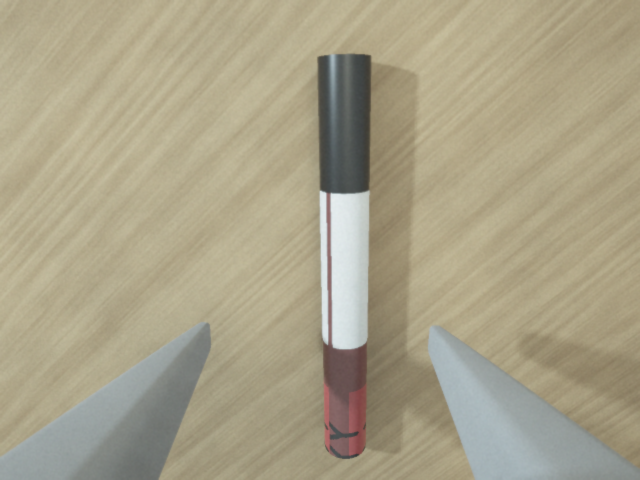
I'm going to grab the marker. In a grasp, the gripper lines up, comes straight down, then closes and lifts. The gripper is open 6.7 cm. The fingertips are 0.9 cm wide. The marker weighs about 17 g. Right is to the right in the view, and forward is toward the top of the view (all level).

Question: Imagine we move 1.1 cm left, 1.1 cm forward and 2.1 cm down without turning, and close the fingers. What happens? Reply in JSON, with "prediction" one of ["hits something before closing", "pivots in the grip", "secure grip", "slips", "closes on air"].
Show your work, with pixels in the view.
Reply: Open fingertips: (189, 275) and (384, 278)
Their height above the table: 0.8 cm
Way in: clear.
The fingers overlap it by 0.8 cm from their tips.
Width at the pads: 1.6 cm
Once gripped, the pads press on it head-on.
Weight: about 17 g
Center of mass: (344, 274), 0.1 cm horizontally from the middle of where it's gripped
The pads can hold that.
Answer: {"prediction": "secure grip"}
